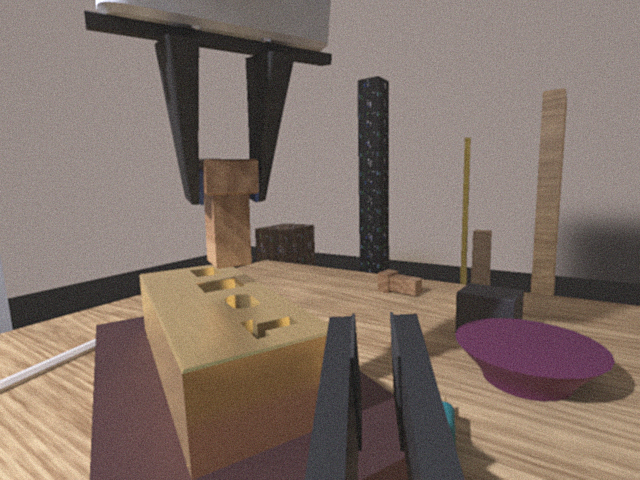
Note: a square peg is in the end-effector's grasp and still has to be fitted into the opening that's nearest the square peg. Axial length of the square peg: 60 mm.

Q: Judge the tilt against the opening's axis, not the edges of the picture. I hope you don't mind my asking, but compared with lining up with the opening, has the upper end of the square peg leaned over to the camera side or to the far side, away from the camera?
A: Camera side

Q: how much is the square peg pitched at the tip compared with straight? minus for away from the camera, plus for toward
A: -4°

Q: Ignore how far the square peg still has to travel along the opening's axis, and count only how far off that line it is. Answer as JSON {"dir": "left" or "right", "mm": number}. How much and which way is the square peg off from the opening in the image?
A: {"dir": "right", "mm": 5.4}

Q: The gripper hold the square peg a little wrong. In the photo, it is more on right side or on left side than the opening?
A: Right side
